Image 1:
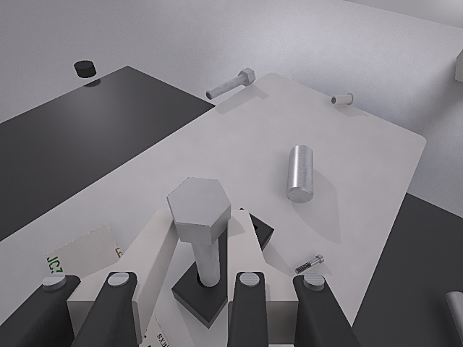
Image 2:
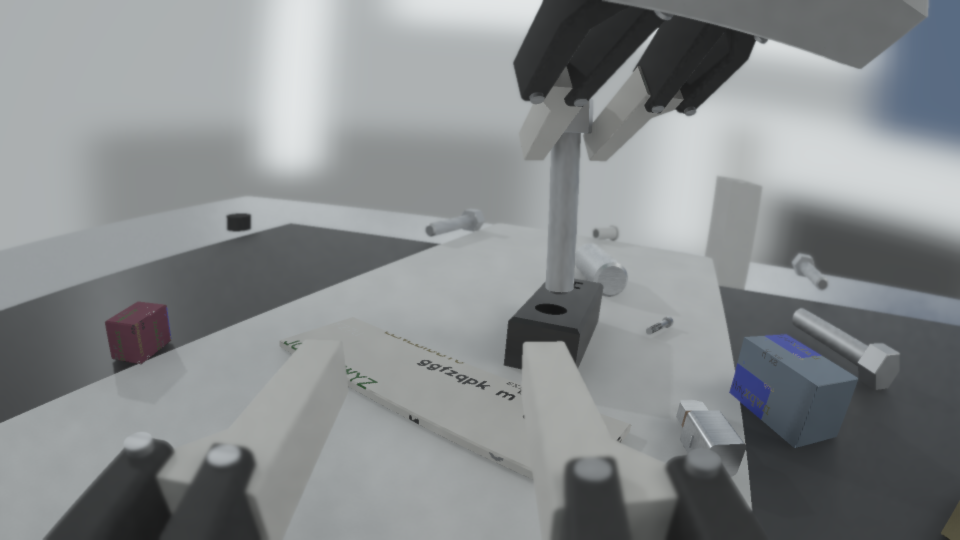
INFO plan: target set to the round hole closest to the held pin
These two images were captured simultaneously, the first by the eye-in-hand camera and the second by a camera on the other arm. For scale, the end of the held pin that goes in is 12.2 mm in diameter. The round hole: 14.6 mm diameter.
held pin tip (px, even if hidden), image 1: [210, 277]
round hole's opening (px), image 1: [208, 276]
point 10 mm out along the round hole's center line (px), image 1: [208, 271]
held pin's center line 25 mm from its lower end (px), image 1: [207, 261]
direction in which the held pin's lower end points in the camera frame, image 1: [0.00, 0.65, 0.76]
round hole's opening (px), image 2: [551, 309]
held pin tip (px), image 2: [559, 291]
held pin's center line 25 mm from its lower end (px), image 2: [562, 234]
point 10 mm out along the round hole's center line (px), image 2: [553, 287]
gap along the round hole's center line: 9 mm
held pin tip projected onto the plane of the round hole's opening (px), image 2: [556, 311]
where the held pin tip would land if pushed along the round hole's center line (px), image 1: [209, 281]

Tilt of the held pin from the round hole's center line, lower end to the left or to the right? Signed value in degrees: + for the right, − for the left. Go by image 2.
3

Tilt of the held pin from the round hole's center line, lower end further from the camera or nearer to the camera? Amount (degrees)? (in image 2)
2 degrees further

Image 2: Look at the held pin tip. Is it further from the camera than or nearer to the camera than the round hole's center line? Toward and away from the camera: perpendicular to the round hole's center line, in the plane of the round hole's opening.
nearer

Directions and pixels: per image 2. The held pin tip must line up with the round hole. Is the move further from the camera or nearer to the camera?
further

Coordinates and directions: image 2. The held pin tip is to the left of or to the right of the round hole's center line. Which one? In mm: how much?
3 mm right

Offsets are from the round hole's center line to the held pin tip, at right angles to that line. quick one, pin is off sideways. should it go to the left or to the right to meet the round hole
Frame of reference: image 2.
to the left

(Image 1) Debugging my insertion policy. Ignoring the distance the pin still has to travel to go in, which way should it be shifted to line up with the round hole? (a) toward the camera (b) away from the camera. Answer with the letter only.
b
